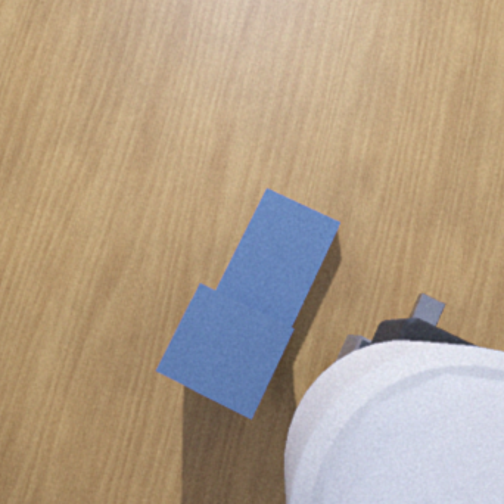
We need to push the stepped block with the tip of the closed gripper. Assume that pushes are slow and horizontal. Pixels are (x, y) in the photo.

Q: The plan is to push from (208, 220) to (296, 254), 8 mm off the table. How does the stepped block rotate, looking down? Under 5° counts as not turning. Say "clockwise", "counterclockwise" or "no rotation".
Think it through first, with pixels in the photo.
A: In the photo, it goes mostly right.
The center of mass is at (244, 322).
The push's line passes above the center of mass.
Pushing right, above the center of mass, turns it clockwise.
Answer: clockwise
